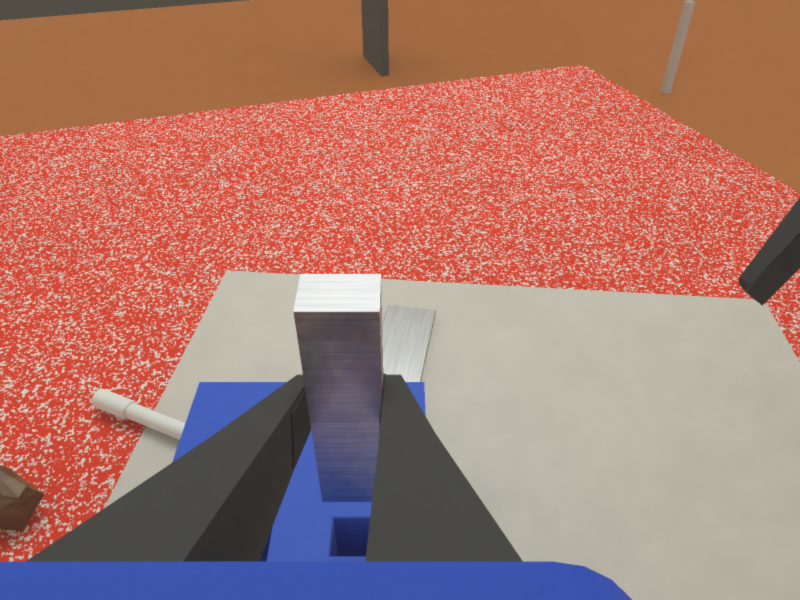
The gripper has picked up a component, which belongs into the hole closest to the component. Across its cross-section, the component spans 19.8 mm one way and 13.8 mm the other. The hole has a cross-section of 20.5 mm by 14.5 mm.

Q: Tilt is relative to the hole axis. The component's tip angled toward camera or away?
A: away
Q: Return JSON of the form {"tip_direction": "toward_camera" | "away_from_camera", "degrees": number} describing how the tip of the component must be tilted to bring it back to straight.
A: {"tip_direction": "toward_camera", "degrees": 2}
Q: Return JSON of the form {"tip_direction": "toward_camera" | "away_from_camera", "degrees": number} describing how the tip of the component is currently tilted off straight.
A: {"tip_direction": "away_from_camera", "degrees": 2}
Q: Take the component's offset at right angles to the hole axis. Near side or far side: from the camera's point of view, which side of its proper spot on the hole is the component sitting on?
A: Far side
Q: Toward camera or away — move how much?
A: 0.6 mm toward the camera.
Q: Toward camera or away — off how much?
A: 0.6 mm away from the camera.
